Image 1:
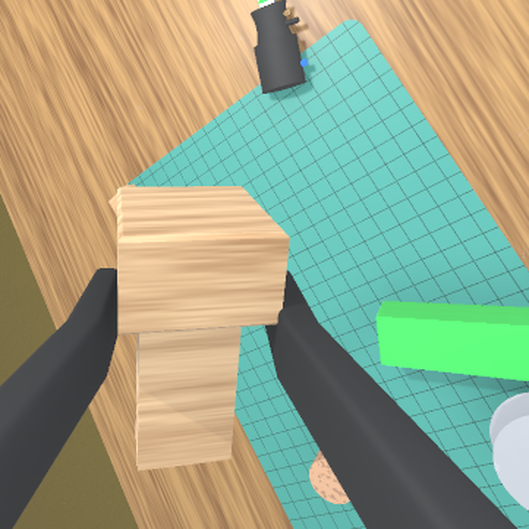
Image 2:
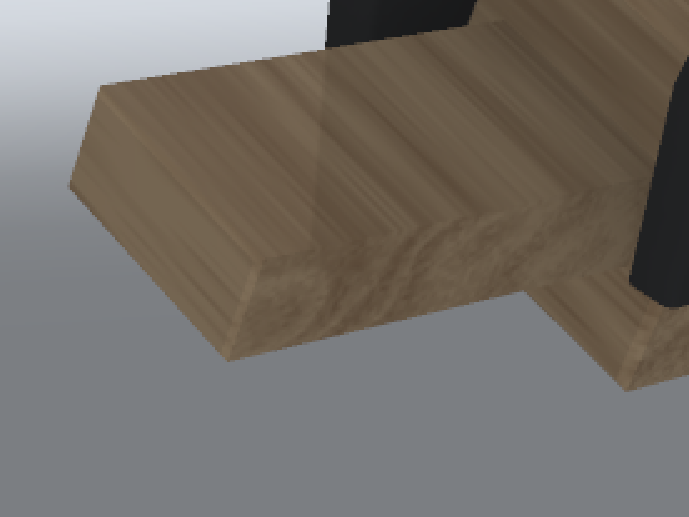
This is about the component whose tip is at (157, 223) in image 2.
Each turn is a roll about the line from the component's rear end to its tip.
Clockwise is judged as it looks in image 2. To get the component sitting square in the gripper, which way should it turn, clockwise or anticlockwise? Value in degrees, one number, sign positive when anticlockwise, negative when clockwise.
10

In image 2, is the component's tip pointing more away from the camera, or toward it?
Toward

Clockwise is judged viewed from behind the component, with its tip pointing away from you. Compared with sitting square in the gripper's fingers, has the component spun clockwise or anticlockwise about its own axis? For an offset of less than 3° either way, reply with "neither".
Anticlockwise

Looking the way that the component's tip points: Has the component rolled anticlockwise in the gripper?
Yes
